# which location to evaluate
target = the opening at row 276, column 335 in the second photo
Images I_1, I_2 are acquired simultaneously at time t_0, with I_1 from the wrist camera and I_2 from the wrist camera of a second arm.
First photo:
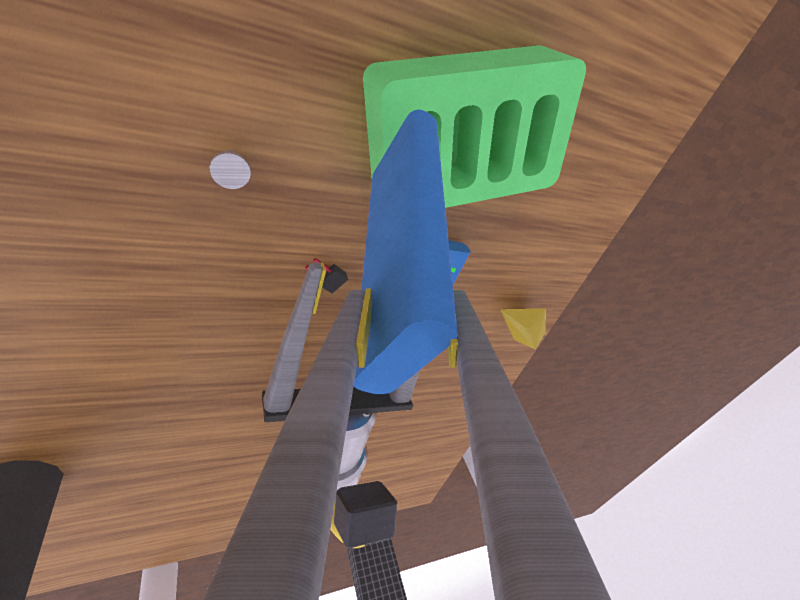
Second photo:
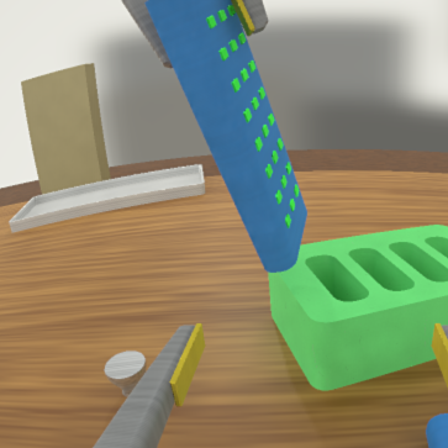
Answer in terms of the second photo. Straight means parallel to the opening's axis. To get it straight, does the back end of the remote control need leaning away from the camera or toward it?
Away from the camera

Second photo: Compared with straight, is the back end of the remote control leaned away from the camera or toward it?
Toward the camera

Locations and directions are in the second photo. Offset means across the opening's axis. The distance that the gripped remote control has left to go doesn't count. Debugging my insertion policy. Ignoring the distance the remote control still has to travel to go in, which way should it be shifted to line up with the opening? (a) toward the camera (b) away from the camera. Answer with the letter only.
a

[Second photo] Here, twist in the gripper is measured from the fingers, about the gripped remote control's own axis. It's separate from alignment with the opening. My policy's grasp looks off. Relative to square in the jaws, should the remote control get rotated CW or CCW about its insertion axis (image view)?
CCW

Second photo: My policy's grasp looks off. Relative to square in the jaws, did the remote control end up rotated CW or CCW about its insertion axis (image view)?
CW

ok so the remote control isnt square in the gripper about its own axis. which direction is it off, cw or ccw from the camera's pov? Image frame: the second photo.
cw

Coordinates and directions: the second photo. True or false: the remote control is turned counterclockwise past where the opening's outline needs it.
False

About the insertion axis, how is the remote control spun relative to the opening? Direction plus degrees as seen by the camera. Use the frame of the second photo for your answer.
CW 30.4°

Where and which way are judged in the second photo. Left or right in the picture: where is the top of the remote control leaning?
Left

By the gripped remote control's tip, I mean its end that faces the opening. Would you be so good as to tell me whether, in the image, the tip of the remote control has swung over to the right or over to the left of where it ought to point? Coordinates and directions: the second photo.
It has swung 14.5° over to the right.

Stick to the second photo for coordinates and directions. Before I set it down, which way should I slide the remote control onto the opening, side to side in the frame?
Right

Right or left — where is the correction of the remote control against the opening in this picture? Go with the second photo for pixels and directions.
Right
